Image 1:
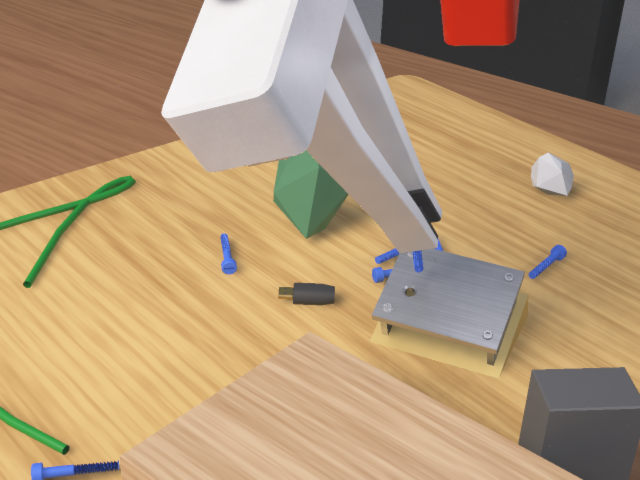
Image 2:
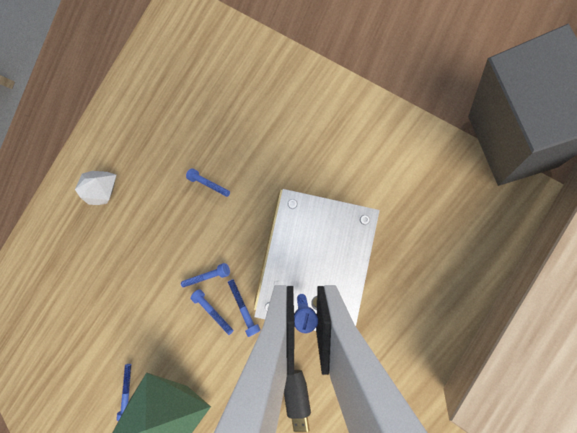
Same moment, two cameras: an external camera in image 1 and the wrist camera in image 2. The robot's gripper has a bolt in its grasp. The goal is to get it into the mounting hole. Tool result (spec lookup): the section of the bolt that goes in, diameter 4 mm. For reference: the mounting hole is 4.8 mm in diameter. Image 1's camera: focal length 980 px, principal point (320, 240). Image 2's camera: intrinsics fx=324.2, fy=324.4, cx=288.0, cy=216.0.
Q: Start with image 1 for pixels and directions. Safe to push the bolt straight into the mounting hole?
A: Not yet. Move the bolt 4.7 mm to the left and 6.8 mm nearer to the camera. Then slide it straight in.
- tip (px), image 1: (419, 269)
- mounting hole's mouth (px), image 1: (409, 290)
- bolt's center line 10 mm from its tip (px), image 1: (417, 255)
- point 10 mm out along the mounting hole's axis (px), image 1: (408, 277)
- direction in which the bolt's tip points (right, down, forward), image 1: [0.15, 0.62, 0.77]
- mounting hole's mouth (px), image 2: (318, 303)
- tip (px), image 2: (301, 298)
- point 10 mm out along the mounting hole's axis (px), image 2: (321, 308)
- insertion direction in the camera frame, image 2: [0.00, 0.05, 1.00]
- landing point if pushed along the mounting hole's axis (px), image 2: (301, 295)
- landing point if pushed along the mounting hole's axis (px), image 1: (419, 277)
